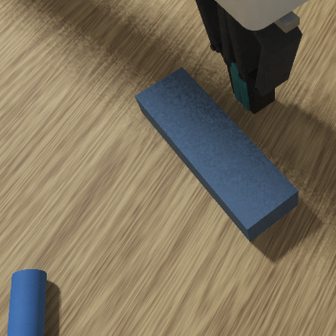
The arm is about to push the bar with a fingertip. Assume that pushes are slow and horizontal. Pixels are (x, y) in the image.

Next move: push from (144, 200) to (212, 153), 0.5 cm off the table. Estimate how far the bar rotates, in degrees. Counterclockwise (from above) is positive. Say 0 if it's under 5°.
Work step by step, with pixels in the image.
In the image, it goes mostly right.
The center of mass is at (213, 148). Projected to the push's height, it's at (214, 152).
The push's line passes through the center of mass.
Pushing right, through the center of mass, slides it with almost no turn.
Answer: 0
